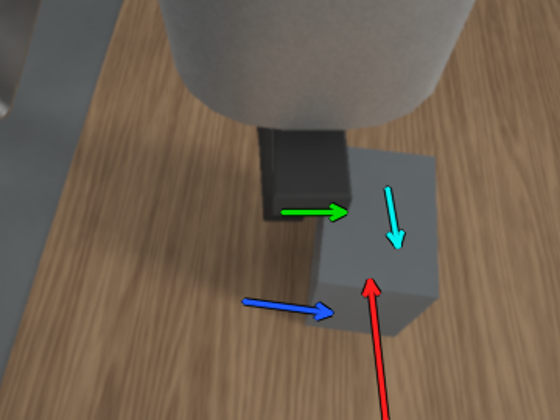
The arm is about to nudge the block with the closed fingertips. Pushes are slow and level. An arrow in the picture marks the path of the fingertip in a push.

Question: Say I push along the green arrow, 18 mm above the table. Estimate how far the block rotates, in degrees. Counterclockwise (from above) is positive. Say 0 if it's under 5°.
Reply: -30
